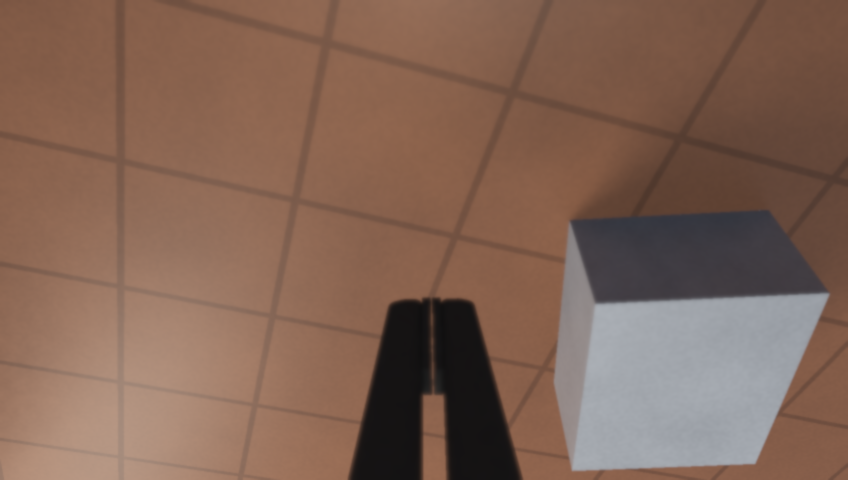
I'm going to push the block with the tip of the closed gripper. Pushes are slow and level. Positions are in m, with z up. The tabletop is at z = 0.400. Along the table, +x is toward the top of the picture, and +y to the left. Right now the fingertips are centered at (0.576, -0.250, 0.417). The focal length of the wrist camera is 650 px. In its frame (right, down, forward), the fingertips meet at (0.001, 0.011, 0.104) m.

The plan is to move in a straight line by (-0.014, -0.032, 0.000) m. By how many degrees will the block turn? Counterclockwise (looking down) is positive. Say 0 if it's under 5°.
0

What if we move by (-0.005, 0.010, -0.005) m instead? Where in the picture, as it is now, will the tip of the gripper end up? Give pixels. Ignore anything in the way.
(374, 308)

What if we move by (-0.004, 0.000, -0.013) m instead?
(430, 278)
